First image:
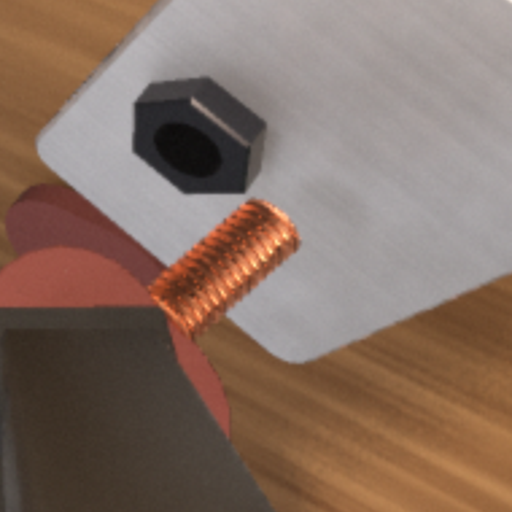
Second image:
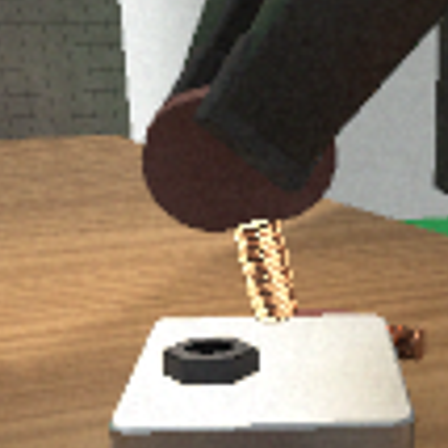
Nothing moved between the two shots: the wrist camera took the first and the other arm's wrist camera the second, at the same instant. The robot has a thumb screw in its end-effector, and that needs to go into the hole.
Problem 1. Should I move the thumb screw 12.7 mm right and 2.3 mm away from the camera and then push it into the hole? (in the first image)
Not yet. That move goes the wrong way. Swing the thumb screw's rear end 12.3° right and 12.1° toward the camera, pivoting on its tip. Move the thumb screw 12.7 mm left and 2.3 mm away from the camera. Then push it straight in.
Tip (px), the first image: [273, 223]
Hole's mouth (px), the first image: [187, 150]
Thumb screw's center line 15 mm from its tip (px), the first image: [182, 303]
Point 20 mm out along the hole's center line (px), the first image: [106, 257]
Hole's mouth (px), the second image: [209, 347]
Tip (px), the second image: [277, 313]
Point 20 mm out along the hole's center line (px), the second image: [201, 230]
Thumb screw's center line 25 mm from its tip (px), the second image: [245, 179]
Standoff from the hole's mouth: 4.6 mm
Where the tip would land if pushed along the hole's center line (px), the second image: [278, 338]
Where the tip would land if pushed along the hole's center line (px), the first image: [289, 198]
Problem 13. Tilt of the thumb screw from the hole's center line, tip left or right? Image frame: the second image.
Right
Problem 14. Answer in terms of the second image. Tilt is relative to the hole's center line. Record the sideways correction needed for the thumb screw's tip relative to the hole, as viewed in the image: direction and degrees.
Left, 10.3°
